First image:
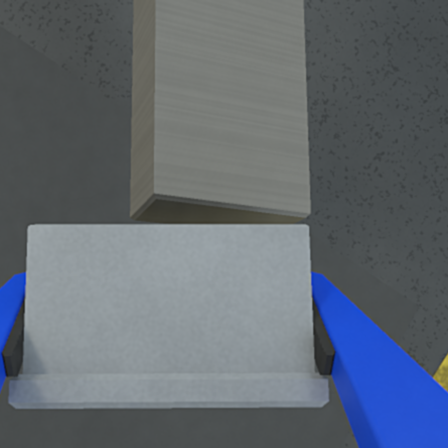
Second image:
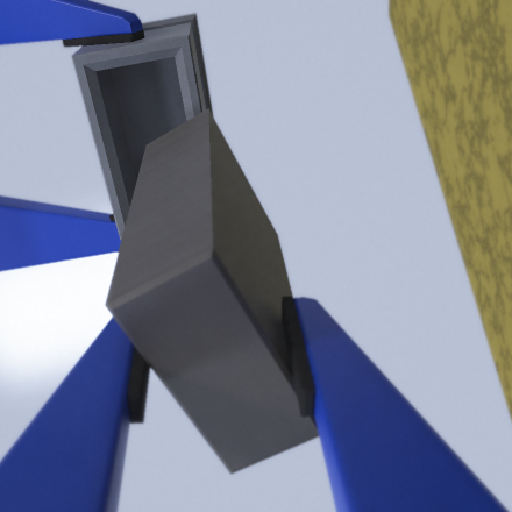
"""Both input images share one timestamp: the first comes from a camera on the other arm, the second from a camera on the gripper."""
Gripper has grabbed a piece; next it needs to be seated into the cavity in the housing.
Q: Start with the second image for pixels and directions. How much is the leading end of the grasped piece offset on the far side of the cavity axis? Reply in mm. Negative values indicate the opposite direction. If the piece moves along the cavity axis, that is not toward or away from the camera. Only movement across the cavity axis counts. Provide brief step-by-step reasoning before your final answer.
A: The second image: tip at [214, 190], cavity at [151, 145]
The first image: tip at [219, 219], cavity at [169, 245]
Let g be the gap along the axis, d the offset away from the second image's camera, and s the offset to the right in the second image
s ≈ 15.3 mm
In the second image it looks 5.3 mm out along the axis: 0.27 g + 0.95 d - 0.17 s = 5.3
In the first image it looks 5.2 mm out along the axis: 0.97 g + 0.07 d - 0.24 s = 5.2
Solving: g = 8.7 mm, d = 5.8 mm
Final answer: 5.8
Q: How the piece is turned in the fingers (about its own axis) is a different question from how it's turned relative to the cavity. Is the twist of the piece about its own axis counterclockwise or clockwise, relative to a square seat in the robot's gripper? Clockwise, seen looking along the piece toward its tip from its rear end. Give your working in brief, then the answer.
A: Across its tip, its midline runs from [187, 205] to [242, 175]
Square in the fingers, that would run from [183, 191] to [245, 189]
So it's rolled about 27° counterclockwise
Final answer: counterclockwise
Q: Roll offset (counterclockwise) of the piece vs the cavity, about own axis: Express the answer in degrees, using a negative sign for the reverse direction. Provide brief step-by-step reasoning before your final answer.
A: Across its tip, its midline runs from [187, 205] to [242, 175]
Matched to the cavity, that would run from [184, 195] to [245, 185]
So it's rolled about 20° counterclockwise
Final answer: 20
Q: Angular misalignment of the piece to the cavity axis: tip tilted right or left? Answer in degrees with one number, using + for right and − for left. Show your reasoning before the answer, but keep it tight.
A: Tip at [214, 190]
50 mm back along its center line: [219, 293]
If it were straight, that would be at [218, 291]
The difference has a component of 1.5 px right
At about 6.14 px/mm, that's 1.5 / 6.14 = 0.2 mm
Its rear end leans asin(0.2 / 50) = 0° that way
Final answer: 0
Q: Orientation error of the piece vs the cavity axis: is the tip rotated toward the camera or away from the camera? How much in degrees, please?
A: 0°
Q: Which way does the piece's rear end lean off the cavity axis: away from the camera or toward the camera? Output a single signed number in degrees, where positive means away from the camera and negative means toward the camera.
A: 0
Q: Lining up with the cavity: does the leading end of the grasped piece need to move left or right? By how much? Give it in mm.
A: 15.3 mm left
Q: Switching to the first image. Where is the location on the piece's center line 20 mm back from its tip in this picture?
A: [218, 125]
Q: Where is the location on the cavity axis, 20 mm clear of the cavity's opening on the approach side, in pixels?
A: [168, 137]
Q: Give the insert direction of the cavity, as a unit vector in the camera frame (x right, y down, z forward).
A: [0.01, 0.99, -0.15]
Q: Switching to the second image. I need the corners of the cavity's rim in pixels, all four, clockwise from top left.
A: [94, 72], [174, 58], [203, 210], [132, 222]
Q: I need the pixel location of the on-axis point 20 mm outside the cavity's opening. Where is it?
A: [145, 171]
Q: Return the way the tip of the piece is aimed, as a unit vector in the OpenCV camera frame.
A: [-0.02, -0.54, 0.84]
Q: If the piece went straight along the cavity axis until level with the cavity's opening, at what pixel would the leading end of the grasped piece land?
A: [214, 178]
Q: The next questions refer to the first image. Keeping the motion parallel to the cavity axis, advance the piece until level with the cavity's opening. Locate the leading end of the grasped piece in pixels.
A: [219, 261]
